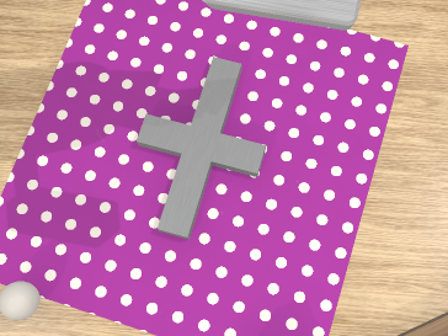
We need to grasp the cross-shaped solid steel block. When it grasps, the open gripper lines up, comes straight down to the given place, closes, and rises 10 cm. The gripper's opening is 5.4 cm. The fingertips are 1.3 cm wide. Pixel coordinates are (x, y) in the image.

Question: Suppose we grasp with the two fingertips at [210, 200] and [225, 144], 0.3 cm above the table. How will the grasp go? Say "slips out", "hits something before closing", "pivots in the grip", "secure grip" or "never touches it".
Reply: hits something before closing
